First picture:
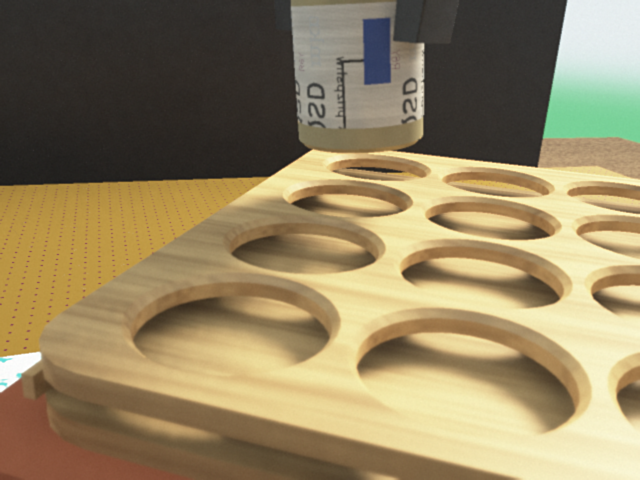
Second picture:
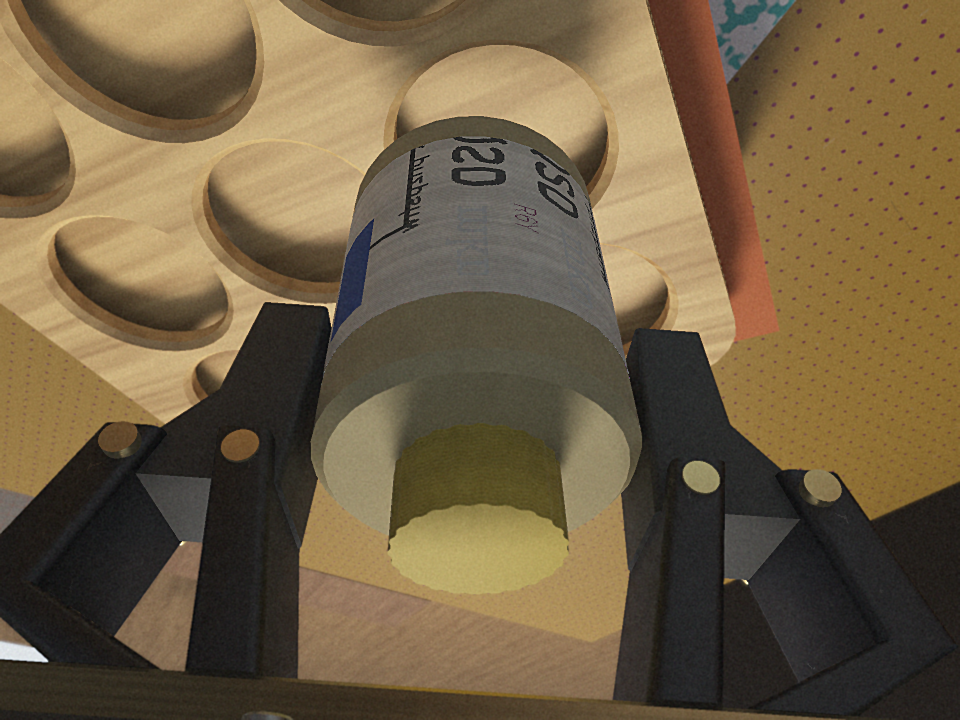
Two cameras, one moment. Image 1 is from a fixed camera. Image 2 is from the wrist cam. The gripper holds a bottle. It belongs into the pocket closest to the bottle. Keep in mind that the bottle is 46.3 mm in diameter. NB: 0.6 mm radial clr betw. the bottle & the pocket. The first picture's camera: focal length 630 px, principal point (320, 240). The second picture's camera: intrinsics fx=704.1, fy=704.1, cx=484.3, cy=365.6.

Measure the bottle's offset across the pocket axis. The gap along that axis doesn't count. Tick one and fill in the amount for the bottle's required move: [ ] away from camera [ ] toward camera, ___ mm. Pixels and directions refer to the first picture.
Away from camera, 3.1 mm

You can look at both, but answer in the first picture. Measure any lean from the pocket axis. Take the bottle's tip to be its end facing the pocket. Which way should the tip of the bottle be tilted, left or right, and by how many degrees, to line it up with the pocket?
Left, 6 degrees

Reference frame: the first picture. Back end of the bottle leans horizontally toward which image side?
Left

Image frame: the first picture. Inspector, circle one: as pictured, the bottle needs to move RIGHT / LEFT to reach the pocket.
Left
